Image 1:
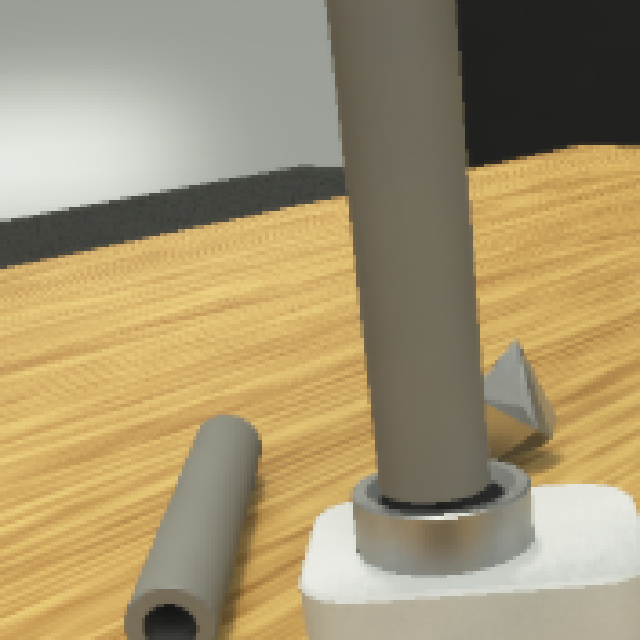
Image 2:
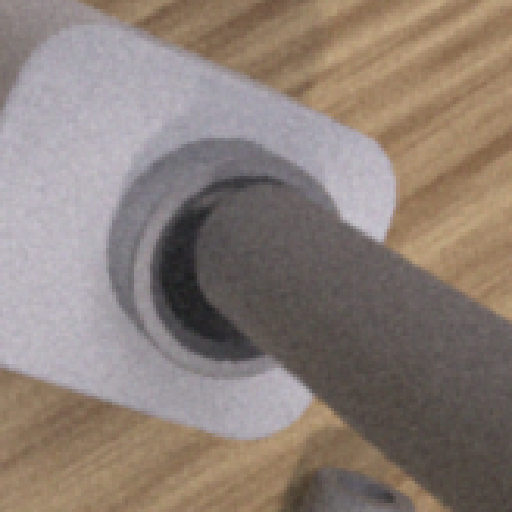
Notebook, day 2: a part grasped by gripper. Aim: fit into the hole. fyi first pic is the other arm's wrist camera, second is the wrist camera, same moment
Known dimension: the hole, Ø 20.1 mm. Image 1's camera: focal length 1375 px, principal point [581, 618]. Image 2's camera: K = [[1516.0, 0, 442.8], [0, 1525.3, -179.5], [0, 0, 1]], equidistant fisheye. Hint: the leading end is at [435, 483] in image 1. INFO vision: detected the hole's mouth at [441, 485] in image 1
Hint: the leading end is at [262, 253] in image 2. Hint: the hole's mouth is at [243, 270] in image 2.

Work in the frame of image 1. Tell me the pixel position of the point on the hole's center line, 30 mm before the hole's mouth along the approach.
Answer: [424, 296]

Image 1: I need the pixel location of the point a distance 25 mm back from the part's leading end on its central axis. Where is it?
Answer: [420, 326]

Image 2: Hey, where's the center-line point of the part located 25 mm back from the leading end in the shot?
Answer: [351, 319]

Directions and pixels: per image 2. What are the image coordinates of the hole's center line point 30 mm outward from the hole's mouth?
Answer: [348, 354]

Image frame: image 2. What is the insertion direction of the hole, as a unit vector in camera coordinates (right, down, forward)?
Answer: [-0.48, -0.03, 0.88]

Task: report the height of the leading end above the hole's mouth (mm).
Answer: 1.3

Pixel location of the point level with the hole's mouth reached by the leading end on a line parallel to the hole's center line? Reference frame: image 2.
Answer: [258, 250]

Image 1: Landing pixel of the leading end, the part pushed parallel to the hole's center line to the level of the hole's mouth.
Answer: [435, 491]
